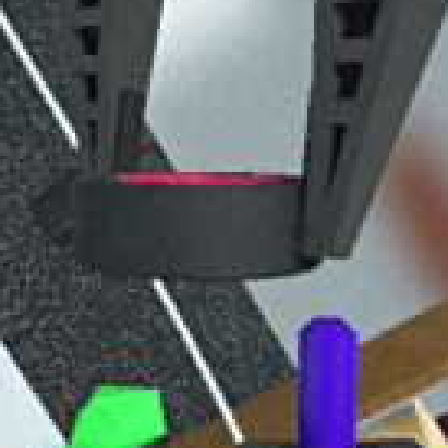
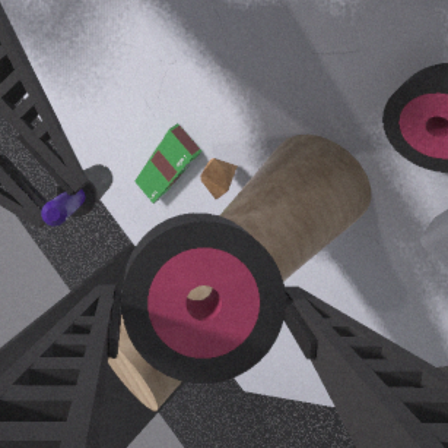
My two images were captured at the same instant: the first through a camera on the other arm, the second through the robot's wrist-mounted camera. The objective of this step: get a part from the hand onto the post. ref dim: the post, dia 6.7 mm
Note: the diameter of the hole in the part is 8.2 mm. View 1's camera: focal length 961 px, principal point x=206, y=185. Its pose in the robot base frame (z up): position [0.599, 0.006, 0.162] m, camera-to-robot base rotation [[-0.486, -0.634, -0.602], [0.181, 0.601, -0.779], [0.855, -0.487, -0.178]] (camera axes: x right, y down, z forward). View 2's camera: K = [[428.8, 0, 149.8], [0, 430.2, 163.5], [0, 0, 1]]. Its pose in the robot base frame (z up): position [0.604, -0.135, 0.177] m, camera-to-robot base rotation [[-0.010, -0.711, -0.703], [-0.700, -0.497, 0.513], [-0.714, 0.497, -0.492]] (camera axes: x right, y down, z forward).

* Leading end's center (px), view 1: x=199, y=262
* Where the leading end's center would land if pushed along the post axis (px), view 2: x=196, y=283
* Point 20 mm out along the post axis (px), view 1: x=331, y=142
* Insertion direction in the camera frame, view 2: [-0.01, -0.05, 1.00]
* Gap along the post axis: 0.7 mm
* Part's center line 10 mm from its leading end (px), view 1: x=199, y=197
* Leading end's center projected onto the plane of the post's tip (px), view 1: x=199, y=266
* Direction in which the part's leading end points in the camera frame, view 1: [-0.01, 1.00, 0.07]
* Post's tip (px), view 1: x=328, y=319

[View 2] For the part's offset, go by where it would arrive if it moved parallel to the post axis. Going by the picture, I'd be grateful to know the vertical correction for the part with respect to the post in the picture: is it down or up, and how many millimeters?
Up, 18.3 mm

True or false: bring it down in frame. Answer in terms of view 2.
False
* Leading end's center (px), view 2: x=196, y=284
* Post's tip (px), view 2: x=53, y=214
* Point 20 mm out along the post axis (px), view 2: x=32, y=230
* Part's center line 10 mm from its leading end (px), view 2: x=202, y=298
